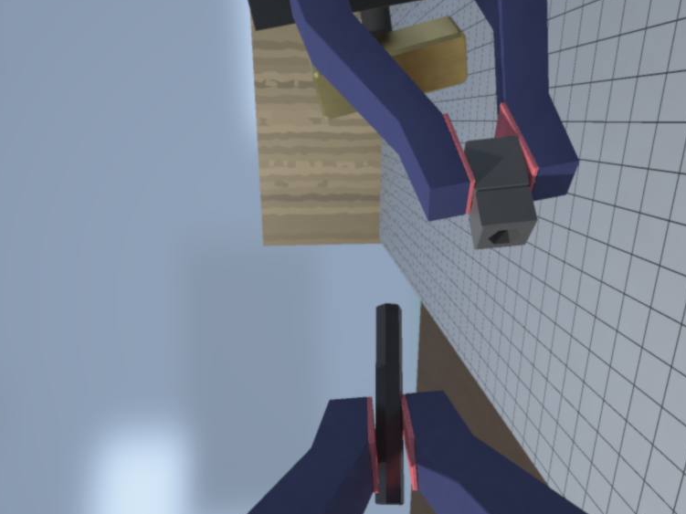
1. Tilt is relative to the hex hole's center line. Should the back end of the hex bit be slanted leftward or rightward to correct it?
It should be slanted rightward.
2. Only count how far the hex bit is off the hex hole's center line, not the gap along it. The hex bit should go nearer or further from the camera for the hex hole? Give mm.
Nearer, 10 mm.
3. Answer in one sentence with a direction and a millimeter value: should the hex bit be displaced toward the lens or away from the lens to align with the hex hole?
It should be displaced 10 mm toward the lens.
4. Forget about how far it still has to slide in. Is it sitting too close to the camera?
No
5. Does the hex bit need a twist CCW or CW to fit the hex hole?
It needs a 16.7° twist CCW.
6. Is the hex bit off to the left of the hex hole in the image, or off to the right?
It's off to the left.
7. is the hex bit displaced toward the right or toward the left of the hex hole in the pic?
toward the left
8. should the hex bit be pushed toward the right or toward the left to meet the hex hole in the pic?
toward the right
